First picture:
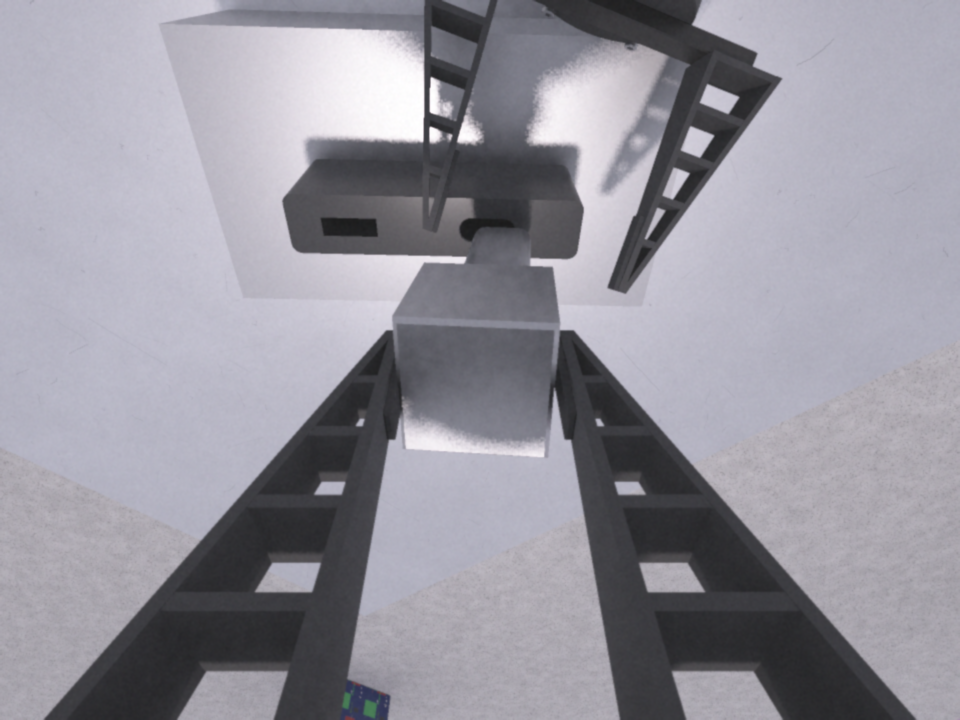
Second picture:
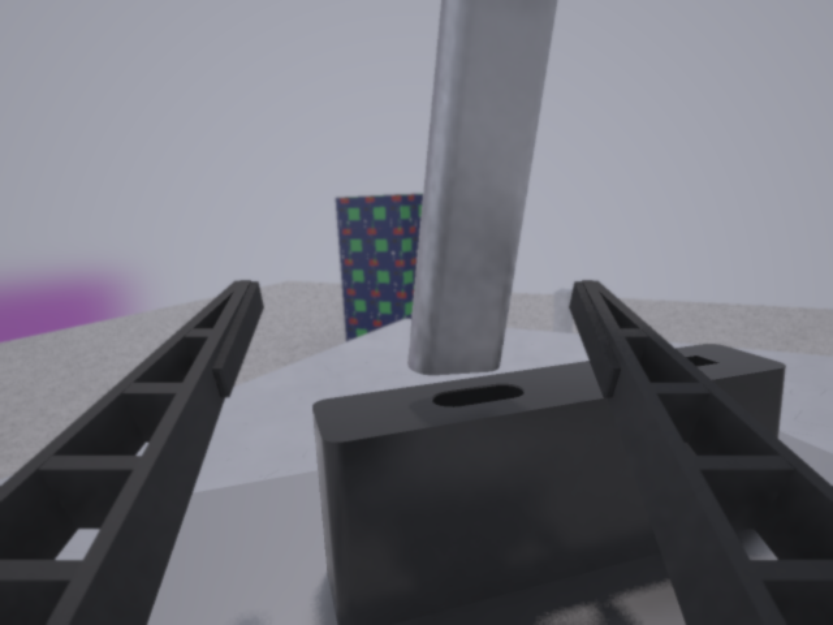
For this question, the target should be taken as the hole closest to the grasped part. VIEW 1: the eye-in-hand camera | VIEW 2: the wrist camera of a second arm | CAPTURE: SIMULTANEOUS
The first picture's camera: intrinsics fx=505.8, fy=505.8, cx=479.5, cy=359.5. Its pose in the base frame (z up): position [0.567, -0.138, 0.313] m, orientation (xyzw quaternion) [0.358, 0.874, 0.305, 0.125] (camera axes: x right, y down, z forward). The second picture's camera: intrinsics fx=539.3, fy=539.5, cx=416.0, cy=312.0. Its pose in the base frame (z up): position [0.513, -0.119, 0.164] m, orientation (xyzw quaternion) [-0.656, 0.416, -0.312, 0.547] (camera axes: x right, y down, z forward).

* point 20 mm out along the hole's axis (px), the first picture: (487, 252)
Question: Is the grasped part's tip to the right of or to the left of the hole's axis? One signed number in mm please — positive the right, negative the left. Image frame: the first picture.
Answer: 5.8
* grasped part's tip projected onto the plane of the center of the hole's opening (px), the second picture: (455, 398)
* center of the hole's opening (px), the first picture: (487, 230)
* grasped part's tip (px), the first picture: (502, 239)
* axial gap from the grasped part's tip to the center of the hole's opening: 8.3 mm
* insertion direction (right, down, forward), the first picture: [0.00, -0.62, 0.78]
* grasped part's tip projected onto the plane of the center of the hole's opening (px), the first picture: (501, 231)
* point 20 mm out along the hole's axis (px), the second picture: (476, 312)
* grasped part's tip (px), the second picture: (454, 364)
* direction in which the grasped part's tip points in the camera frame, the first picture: [0.09, -0.47, 0.88]
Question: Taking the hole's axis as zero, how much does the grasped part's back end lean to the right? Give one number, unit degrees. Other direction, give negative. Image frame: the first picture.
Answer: -4.2
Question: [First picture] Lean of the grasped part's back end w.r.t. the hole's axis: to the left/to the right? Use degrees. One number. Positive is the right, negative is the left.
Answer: -4.2
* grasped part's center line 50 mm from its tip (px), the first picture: (494, 282)
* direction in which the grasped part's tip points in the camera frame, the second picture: [-0.09, 0.94, 0.34]
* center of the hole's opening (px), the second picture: (478, 394)
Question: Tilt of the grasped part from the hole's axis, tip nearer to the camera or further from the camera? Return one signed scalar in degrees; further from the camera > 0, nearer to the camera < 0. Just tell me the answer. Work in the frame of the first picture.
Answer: 10.3
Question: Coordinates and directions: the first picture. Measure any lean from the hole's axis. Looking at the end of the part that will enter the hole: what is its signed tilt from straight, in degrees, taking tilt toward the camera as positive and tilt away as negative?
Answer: -10.3°
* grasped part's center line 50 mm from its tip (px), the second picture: (482, 139)
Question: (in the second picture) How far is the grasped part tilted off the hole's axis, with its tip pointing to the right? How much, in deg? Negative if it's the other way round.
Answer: -8.4
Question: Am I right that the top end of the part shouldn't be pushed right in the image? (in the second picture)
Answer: Yes
